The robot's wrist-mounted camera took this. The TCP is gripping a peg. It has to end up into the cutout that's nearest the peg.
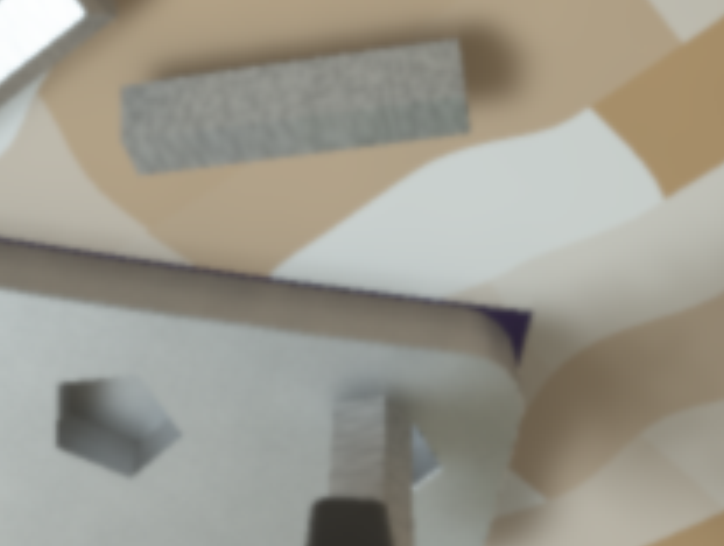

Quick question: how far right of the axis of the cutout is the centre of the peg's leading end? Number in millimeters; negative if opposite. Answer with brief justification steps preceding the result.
Tip at [368, 424], cutout at [391, 462]
Gap along the axis ≈ 0.9 mm
Pushed straight in, it lands at [368, 419]
Its miss has a component of 21.9 px left
Scale that way ≈ 7.85 px/mm
Offset = 21.9 / 7.85 = 2.8 mm
Answer: -2.8
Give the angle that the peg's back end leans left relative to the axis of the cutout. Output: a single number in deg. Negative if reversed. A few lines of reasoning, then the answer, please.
Tip at [368, 424]
10 mm back along its center line: [366, 483]
If it were straight, that would be at [368, 474]
The difference has a component of 2.4 px left
At about 8.41 px/mm, that's 2.4 / 8.41 = 0.3 mm
Its back end leans asin(0.3 / 10) = 2° that way, so its tip points right
Answer: 2
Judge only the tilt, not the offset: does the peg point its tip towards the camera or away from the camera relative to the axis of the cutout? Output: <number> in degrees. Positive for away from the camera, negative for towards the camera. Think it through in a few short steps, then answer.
If it were straight, the peg would be seen about 37° from end-on
It's seen about 46° from end-on
Its back end leans 46 - 37 = 9° away from the camera, so its tip points towards the camera
Answer: -9
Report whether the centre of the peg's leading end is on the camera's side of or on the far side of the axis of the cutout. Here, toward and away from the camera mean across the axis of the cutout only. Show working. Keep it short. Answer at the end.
Tip at [368, 424], cutout at [391, 462]
Gap along the axis ≈ 0.9 mm
Pushed straight in, it lands at [368, 419]
Its miss has a component of 43.1 px towards the camera
Scale that way ≈ 6.11 px/mm
Offset = 43.1 / 6.11 = 7.1 mm
Answer: Camera's side
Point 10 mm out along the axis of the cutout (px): [393, 513]
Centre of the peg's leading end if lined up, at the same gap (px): [391, 466]
